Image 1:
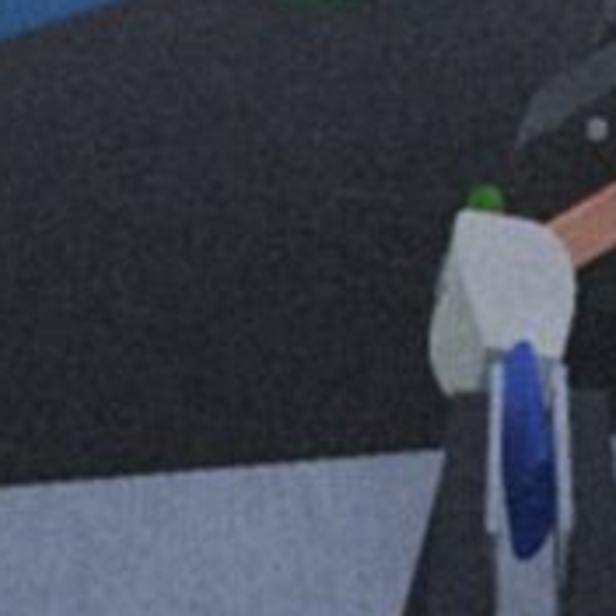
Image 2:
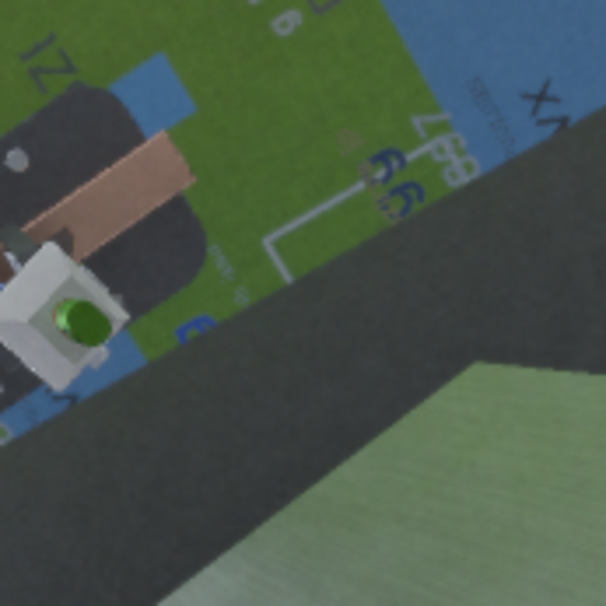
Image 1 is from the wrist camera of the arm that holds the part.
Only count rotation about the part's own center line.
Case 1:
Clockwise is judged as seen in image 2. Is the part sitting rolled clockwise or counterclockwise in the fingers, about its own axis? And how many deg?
Counterclockwise, 12.3°
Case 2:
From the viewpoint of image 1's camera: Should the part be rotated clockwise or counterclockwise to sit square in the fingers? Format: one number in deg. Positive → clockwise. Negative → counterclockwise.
-12.3
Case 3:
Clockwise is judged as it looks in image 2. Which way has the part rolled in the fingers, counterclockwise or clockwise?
Counterclockwise
